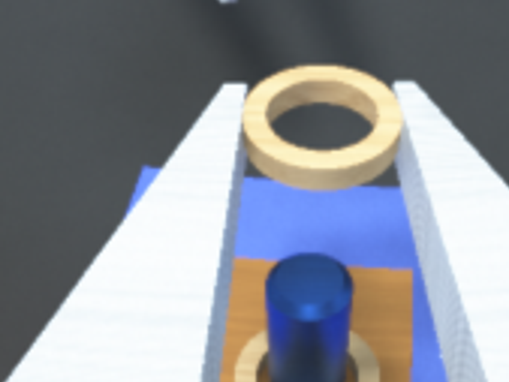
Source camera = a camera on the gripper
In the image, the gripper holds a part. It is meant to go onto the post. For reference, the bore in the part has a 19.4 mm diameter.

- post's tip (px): (309, 278)
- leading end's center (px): (321, 137)
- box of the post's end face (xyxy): [275, 253, 343, 305]
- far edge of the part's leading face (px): (322, 89)
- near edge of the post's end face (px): (308, 305)
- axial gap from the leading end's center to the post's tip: 10 mm
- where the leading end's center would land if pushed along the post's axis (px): (320, 177)
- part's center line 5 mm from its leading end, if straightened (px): (322, 115)
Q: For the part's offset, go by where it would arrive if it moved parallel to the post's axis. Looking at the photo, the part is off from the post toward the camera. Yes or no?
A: No
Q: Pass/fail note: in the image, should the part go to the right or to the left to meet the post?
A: To the left
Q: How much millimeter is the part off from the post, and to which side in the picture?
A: 1 mm to the right
